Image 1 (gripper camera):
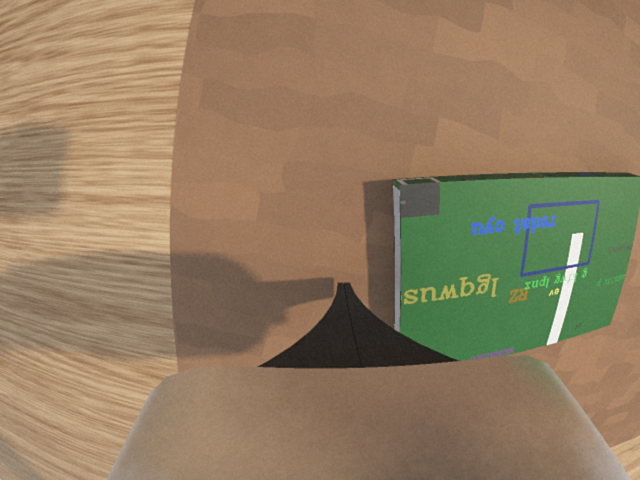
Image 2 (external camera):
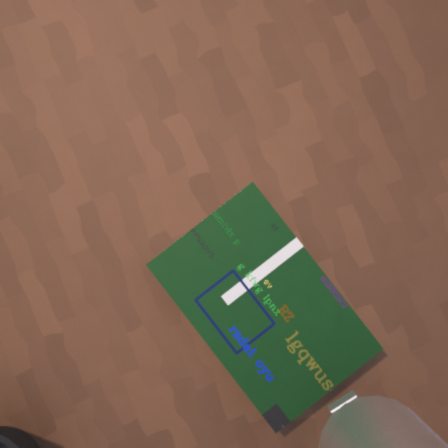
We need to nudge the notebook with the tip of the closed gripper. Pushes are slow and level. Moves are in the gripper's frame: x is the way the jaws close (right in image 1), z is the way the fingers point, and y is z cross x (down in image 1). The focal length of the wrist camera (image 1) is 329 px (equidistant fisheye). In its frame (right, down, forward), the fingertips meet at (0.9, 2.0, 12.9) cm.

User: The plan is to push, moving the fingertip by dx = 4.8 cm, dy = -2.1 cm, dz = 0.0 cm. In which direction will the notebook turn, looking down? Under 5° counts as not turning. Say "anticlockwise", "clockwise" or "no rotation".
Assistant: clockwise
